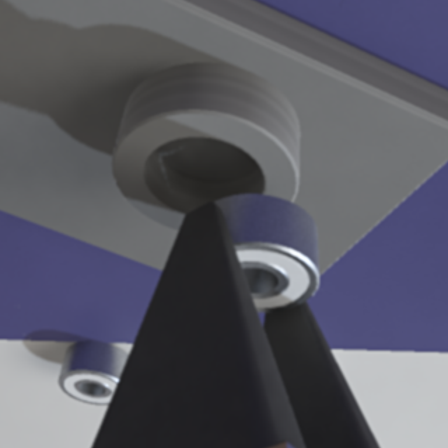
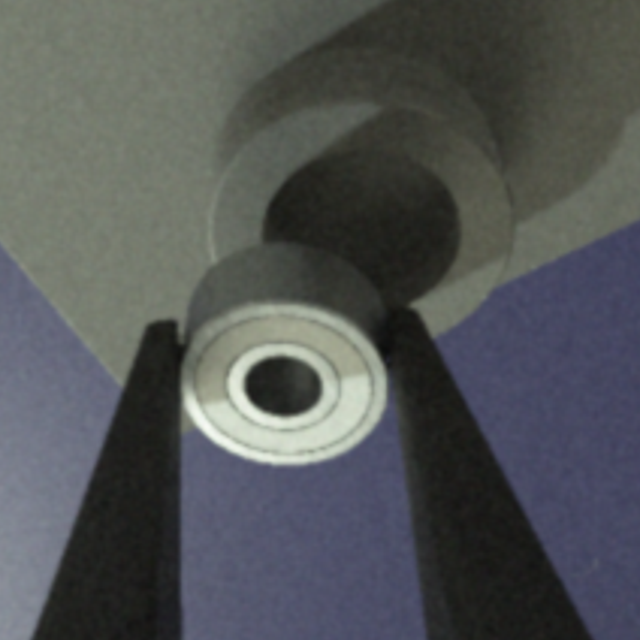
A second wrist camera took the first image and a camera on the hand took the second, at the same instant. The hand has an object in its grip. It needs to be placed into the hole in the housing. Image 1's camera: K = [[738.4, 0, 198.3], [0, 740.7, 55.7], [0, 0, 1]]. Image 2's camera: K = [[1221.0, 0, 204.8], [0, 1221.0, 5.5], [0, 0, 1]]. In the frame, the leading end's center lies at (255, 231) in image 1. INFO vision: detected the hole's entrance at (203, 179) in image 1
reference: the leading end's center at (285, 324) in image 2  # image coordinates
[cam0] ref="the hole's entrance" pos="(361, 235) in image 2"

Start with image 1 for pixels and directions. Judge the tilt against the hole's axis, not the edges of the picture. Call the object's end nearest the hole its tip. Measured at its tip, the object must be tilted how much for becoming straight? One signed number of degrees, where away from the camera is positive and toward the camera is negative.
+2°
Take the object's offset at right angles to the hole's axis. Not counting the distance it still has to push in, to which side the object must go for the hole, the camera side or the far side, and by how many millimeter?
To the camera side, 2.9 mm.
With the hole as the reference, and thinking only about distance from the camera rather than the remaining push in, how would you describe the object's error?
Further from the camera than the target
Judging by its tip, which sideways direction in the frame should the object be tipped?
Right
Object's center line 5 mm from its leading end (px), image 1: (254, 260)
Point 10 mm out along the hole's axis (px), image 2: (370, 300)
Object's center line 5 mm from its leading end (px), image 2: (284, 360)
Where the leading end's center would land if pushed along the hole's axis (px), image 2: (283, 281)
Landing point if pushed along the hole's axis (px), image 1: (257, 197)
